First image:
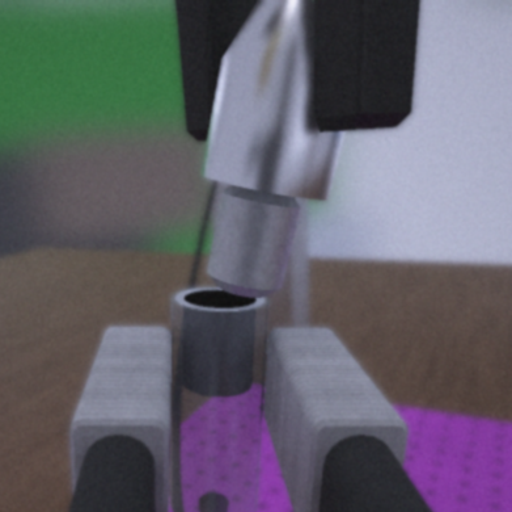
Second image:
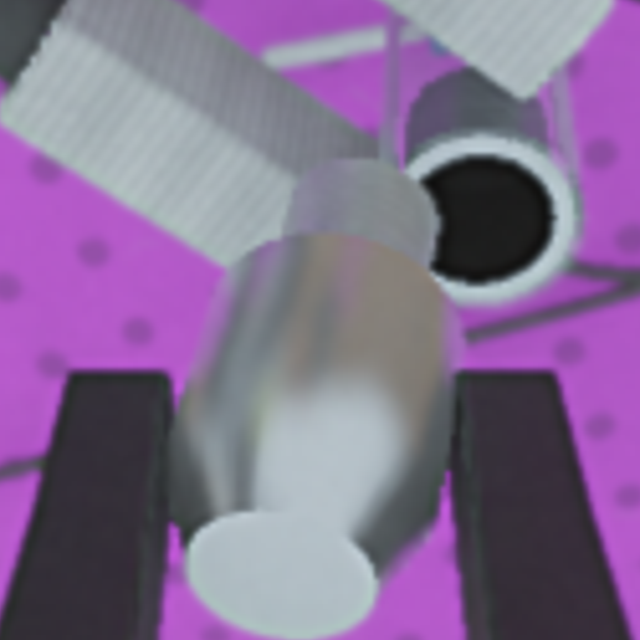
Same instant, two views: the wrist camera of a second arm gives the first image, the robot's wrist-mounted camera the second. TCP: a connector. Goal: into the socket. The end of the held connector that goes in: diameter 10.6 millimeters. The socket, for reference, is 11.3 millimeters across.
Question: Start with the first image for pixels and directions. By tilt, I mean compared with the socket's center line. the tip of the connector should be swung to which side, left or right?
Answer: right

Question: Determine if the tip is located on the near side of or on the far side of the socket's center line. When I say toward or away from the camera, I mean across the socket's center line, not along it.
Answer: Near side

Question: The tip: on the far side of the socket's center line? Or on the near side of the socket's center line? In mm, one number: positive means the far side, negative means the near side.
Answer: -8
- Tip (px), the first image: [242, 289]
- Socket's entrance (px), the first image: [219, 298]
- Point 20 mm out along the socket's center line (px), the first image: [224, 164]
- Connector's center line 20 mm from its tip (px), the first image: [274, 140]
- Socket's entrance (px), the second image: [479, 221]
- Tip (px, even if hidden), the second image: [365, 206]
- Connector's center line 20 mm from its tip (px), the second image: [321, 397]
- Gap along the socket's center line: 4 mm
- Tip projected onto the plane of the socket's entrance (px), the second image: [366, 180]
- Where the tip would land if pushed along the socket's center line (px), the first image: [241, 314]

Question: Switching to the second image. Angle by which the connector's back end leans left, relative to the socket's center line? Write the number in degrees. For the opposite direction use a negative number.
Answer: 6.3

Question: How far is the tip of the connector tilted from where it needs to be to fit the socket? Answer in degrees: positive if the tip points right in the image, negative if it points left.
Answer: +6.3°

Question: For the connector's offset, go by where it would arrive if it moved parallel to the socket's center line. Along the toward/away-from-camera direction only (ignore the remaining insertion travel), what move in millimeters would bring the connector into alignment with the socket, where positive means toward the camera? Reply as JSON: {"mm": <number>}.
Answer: {"mm": -3}
